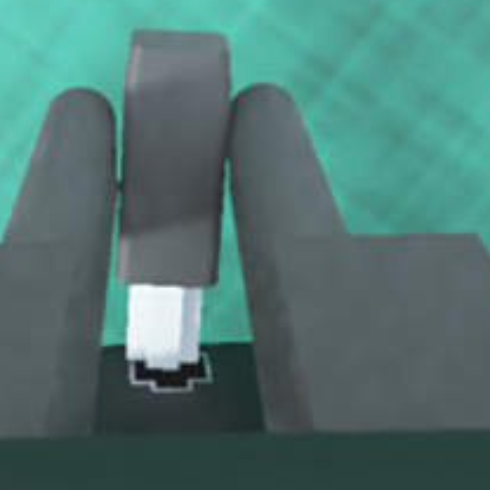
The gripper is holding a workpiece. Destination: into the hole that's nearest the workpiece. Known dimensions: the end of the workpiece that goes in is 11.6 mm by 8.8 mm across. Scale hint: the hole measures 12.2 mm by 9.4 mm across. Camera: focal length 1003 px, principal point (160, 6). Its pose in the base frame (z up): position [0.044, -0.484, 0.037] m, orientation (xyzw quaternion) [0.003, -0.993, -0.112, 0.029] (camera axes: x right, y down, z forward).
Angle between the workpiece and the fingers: 90°

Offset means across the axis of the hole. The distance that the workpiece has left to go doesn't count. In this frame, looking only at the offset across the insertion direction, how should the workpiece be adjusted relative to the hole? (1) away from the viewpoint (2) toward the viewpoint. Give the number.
2

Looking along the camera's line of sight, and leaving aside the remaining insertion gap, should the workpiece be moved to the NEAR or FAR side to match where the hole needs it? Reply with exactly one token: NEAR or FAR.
NEAR

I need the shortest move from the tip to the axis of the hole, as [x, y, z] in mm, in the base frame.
[-1.0, 0.0, 4.7]
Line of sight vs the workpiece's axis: 58°
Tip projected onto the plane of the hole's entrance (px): (162, 352)
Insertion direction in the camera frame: [-0.01, 0.97, 0.22]

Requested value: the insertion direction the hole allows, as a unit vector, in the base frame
[0.00, 1.00, 0.00]
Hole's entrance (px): (169, 368)
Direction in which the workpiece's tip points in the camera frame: [-0.05, 0.97, 0.22]

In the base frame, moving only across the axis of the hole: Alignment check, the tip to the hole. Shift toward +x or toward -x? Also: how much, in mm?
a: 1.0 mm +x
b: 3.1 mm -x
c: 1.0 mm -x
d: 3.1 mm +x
c

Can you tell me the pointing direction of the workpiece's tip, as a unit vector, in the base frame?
[0.04, 1.00, 0.00]

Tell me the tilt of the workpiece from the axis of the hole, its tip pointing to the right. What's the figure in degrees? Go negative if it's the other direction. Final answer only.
-2

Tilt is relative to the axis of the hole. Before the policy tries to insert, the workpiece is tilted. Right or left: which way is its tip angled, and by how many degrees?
Left, 2 degrees

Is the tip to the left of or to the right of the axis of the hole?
Left
